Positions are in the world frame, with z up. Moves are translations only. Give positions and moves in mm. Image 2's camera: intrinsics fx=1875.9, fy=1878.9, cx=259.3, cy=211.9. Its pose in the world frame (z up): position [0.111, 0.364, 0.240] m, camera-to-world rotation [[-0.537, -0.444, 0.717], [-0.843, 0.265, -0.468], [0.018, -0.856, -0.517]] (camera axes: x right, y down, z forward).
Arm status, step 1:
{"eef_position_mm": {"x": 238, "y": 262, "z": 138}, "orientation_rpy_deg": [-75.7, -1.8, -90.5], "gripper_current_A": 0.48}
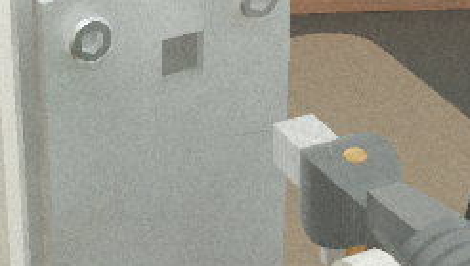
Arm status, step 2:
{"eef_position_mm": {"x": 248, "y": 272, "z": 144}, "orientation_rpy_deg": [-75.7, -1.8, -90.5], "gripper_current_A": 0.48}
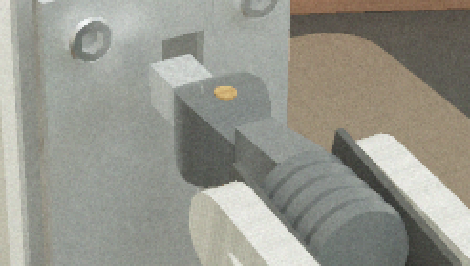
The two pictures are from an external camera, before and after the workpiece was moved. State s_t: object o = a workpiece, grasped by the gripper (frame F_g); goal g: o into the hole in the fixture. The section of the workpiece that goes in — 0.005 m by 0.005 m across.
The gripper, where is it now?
{"x": 248, "y": 272, "z": 144}
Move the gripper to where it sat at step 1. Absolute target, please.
{"x": 238, "y": 262, "z": 138}
